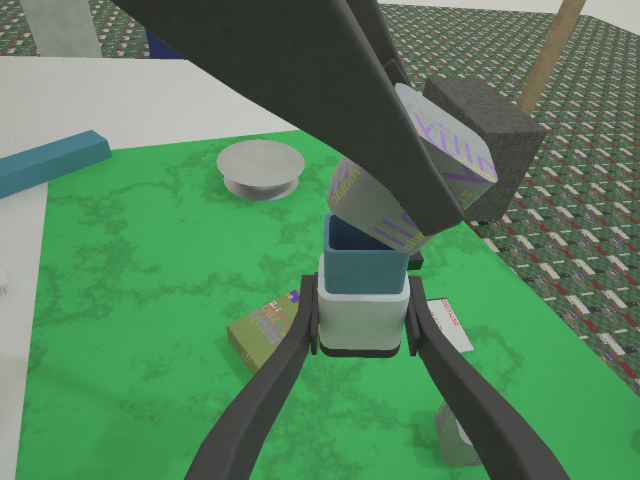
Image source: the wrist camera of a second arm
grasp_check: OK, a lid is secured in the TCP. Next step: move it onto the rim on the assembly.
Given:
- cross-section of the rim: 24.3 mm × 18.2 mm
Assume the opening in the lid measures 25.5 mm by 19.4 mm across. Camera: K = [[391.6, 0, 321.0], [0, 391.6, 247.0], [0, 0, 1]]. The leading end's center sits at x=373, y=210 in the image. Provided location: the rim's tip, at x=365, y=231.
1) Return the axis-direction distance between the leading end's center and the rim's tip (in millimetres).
7.5

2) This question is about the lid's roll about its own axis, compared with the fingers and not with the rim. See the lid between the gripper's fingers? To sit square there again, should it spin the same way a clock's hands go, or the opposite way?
It should spin the opposite way to a clock's hands, by 7°.

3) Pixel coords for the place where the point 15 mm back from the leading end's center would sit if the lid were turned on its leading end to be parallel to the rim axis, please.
x=378, y=162

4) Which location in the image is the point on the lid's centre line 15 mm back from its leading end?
x=408, y=172

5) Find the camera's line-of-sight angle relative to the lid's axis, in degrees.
59

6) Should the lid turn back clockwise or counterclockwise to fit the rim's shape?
counterclockwise

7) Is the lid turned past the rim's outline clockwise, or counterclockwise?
clockwise

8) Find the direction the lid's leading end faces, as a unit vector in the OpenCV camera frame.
[-0.49, 0.58, 0.65]

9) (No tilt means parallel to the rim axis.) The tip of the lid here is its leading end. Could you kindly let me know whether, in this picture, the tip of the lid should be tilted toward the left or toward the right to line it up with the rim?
The tip should be tilted toward the right.

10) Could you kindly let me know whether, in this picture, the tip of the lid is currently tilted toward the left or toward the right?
The tip is tilted toward the left.

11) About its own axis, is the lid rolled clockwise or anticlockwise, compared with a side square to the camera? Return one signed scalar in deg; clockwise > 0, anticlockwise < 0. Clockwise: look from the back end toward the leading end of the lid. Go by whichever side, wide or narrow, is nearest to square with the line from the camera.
-21

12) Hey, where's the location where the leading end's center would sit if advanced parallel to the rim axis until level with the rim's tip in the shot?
x=372, y=230

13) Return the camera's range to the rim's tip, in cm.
11.5 cm

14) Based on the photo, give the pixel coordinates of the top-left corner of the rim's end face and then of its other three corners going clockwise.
x=324, y=211, x=404, y=212, x=412, y=253, x=323, y=252

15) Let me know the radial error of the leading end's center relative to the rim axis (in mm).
1.9
